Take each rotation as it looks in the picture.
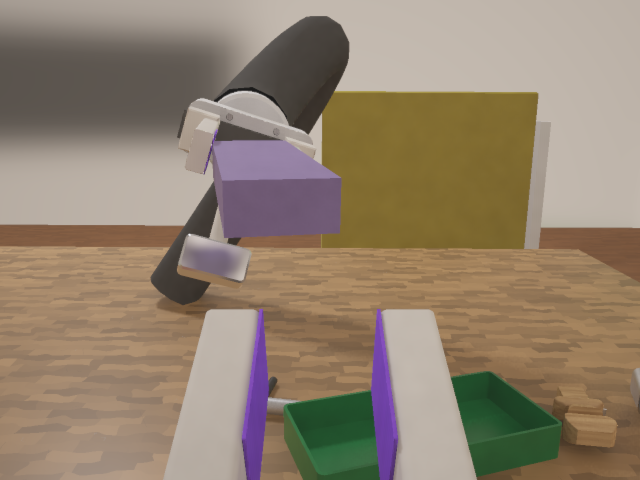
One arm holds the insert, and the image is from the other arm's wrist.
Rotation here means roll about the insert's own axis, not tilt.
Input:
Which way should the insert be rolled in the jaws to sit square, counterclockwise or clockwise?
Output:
clockwise
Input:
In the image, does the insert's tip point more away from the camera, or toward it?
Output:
toward
